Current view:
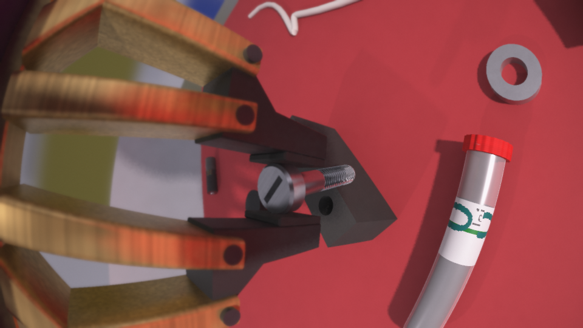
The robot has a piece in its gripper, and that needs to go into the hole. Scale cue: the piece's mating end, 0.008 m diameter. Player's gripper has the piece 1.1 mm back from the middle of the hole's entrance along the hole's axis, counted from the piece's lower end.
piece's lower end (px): [347, 174]
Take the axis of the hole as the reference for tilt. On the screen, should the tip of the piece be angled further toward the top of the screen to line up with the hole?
No
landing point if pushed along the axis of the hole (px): [348, 174]
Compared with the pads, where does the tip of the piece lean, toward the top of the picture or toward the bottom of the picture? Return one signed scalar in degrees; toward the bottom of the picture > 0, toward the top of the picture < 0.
-12
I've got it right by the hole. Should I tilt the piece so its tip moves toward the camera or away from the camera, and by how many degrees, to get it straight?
Tip toward the camera, 9°
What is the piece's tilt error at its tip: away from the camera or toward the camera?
The tip is off by 9° away from the camera.
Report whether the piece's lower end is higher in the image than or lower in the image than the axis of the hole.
higher
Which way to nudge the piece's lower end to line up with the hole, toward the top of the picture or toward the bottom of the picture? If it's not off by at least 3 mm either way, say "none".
down
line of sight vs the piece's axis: 31°
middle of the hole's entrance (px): [325, 205]
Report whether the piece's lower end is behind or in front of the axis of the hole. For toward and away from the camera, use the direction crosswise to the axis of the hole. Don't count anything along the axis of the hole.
in front
